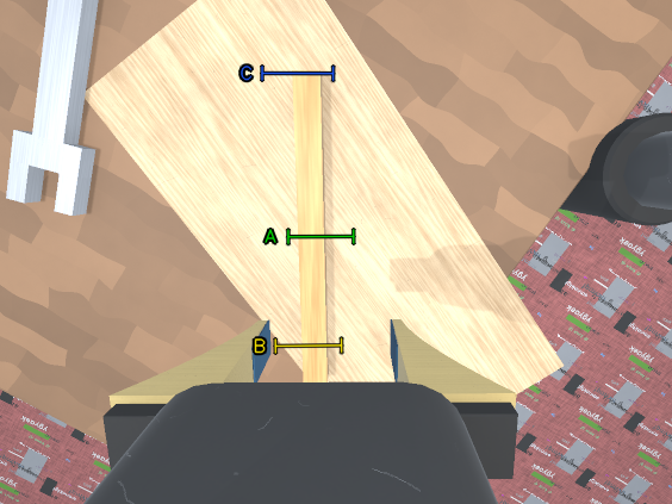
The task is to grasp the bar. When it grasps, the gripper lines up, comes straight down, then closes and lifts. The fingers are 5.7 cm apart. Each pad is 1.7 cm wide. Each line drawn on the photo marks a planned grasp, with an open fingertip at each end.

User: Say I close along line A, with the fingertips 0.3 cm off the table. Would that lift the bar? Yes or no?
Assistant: Yes
